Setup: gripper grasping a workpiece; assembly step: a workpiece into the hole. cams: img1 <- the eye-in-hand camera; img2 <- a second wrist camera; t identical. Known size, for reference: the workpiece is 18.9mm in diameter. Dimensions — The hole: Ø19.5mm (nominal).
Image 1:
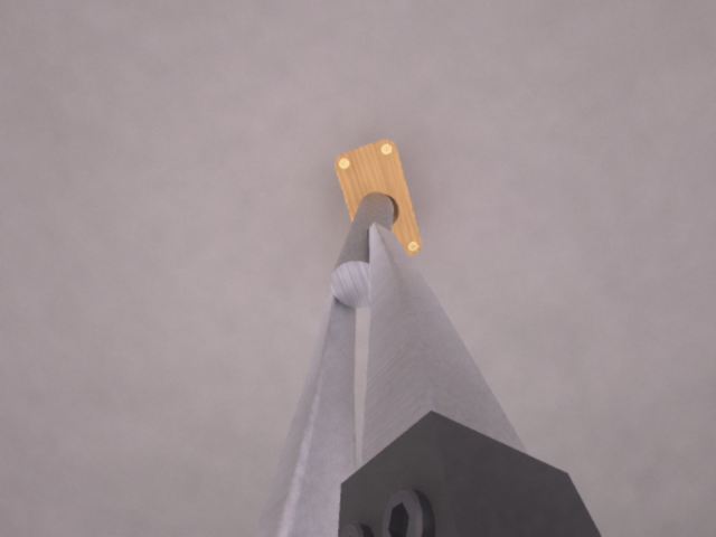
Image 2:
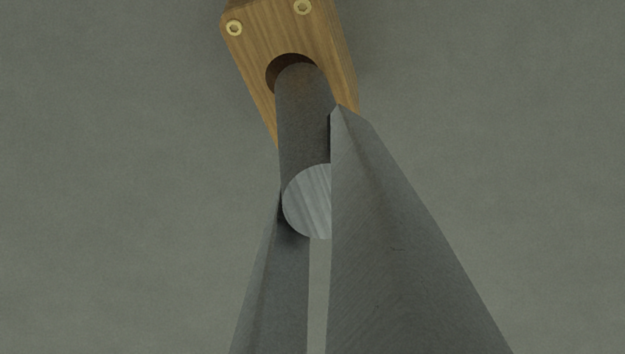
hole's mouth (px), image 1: (381, 212)
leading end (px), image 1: (376, 209)
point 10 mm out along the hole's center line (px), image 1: (382, 214)
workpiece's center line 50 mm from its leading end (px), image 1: (366, 252)
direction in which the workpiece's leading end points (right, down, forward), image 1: [0.13, -0.51, 0.85]
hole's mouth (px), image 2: (293, 78)
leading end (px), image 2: (301, 89)
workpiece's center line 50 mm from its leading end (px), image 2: (315, 152)
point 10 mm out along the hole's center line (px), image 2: (291, 93)
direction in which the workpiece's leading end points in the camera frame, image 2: [-0.09, -0.48, 0.87]
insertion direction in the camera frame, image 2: [0.02, -0.68, 0.73]
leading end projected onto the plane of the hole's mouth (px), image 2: (302, 82)
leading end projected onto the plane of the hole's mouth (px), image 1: (375, 208)

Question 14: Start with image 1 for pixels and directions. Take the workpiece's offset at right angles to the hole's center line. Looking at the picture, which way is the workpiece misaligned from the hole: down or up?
Up

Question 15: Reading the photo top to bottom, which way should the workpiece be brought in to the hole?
Toward the bottom

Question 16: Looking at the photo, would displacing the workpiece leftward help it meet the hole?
No

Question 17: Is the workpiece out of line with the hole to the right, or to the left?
left

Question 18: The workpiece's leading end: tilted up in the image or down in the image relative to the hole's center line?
up

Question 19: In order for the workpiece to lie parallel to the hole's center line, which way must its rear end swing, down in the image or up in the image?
up

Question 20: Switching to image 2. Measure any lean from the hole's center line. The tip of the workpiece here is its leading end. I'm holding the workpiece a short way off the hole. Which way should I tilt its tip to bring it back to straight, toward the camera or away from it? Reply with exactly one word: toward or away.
toward

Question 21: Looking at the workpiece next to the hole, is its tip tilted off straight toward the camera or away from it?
Its tip is tilted off away from the camera.
